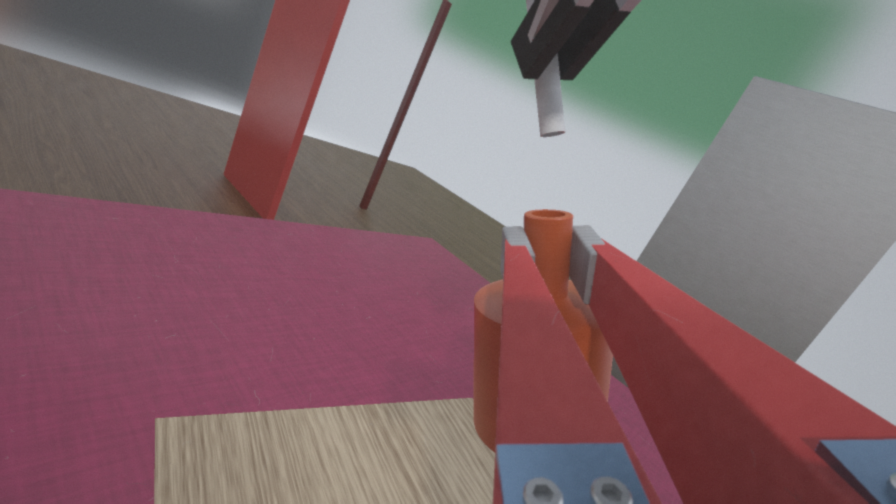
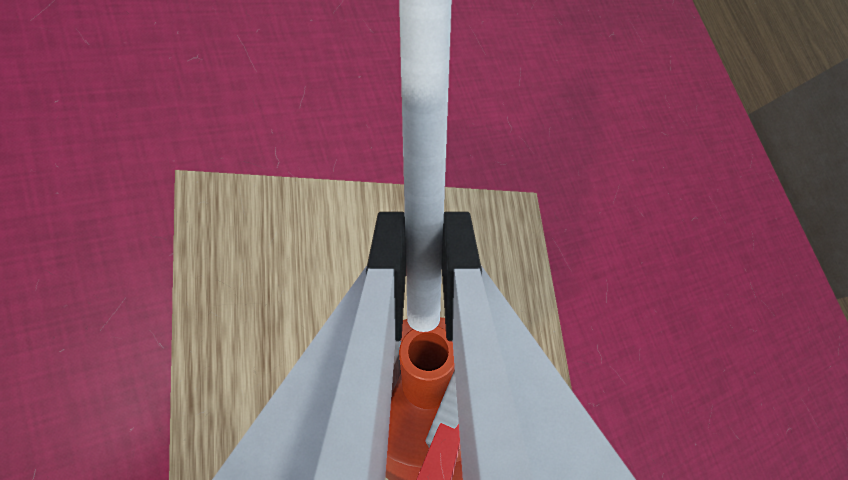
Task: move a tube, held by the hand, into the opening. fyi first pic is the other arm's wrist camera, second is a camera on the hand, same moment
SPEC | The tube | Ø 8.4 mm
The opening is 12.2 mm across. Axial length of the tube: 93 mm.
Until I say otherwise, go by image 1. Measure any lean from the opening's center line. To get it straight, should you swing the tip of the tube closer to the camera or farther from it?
farther
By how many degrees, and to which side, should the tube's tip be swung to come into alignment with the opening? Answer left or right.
9 degrees, left
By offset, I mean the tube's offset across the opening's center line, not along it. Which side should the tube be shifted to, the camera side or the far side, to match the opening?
The far side, 2.3 mm.
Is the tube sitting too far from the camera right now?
No
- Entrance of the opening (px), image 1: [548, 213]
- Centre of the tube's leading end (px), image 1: [552, 134]
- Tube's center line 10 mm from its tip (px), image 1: [549, 104]
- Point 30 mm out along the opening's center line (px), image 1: [553, 127]
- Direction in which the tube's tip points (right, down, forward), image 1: [0.12, 0.99, 0.05]
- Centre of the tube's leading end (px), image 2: [423, 318]
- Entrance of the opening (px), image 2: [428, 351]
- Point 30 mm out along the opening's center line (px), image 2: [429, 308]
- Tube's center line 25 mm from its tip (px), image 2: [424, 248]
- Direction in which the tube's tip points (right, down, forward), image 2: [0.00, 0.73, 0.68]
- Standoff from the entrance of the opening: 0.0280 m
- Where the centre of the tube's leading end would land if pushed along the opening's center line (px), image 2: [423, 357]
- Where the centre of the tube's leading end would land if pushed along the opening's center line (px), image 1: [548, 215]
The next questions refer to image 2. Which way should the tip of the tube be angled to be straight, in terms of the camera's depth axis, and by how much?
Away from the camera, 15°
